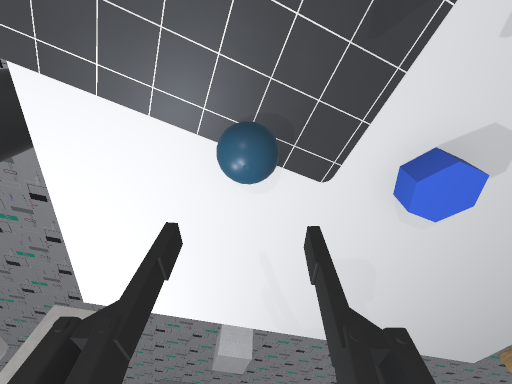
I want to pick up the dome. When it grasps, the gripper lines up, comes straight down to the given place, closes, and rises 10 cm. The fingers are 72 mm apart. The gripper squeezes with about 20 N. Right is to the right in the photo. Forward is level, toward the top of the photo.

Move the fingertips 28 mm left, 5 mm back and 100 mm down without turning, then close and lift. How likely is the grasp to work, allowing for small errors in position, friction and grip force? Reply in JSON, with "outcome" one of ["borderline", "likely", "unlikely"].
{"outcome": "unlikely"}

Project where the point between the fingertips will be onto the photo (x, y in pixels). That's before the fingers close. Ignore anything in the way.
(222, 163)
